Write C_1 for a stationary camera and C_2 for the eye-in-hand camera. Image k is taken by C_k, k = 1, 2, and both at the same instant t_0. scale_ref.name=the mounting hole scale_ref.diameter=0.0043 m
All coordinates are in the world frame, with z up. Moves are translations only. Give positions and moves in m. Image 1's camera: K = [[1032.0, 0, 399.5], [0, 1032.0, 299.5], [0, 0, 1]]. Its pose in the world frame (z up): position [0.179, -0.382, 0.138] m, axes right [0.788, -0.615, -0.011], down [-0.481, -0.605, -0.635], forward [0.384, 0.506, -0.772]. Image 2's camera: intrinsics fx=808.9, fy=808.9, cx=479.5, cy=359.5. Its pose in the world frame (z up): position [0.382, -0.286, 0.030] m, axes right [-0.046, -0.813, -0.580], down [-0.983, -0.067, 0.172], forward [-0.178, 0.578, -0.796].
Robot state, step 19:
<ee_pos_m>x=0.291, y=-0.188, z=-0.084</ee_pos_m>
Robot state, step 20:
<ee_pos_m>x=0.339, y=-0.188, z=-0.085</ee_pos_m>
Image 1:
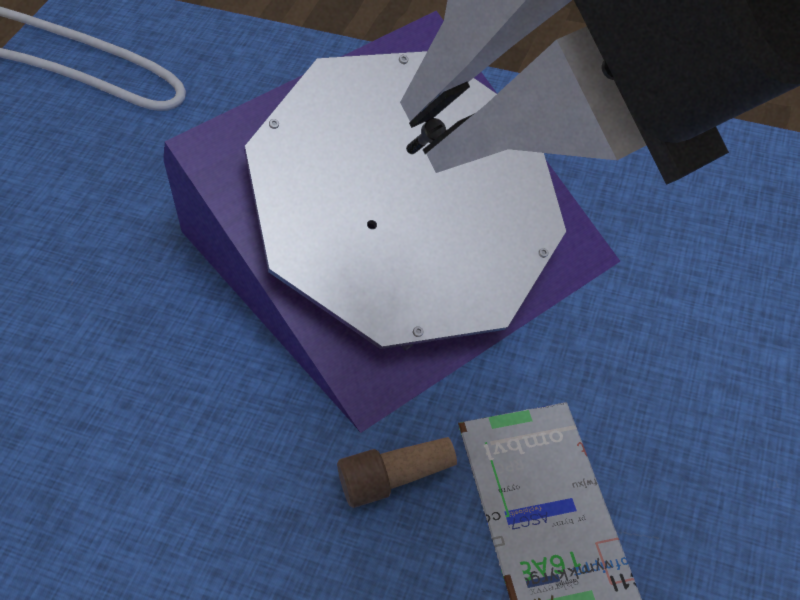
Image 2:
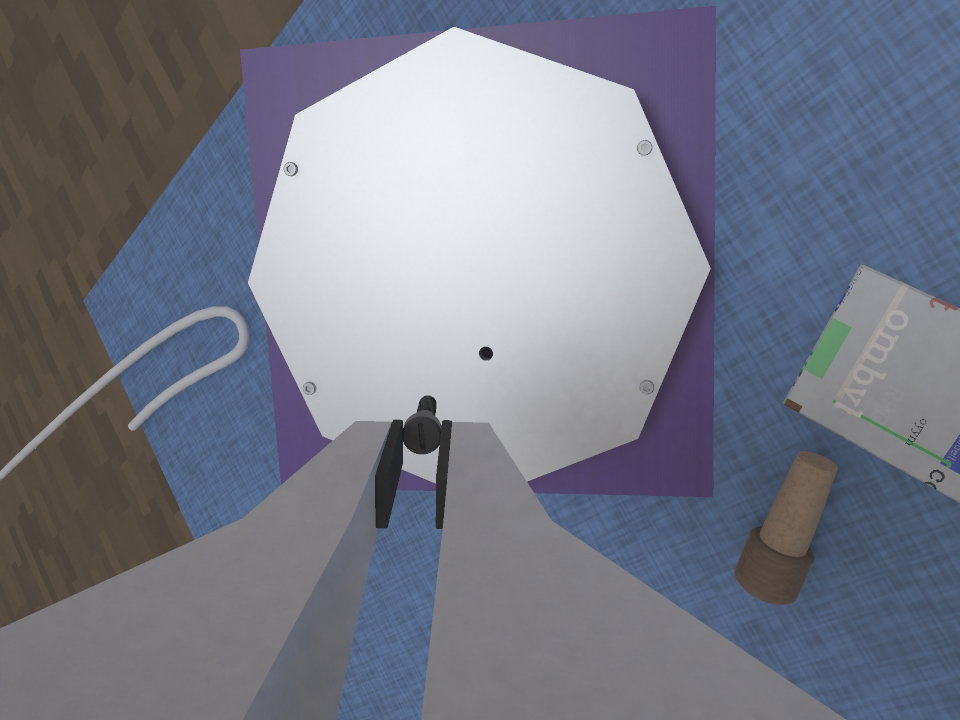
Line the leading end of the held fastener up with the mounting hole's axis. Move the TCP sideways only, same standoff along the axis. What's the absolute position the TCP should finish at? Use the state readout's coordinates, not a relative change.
x=0.339, y=-0.189, z=-0.085
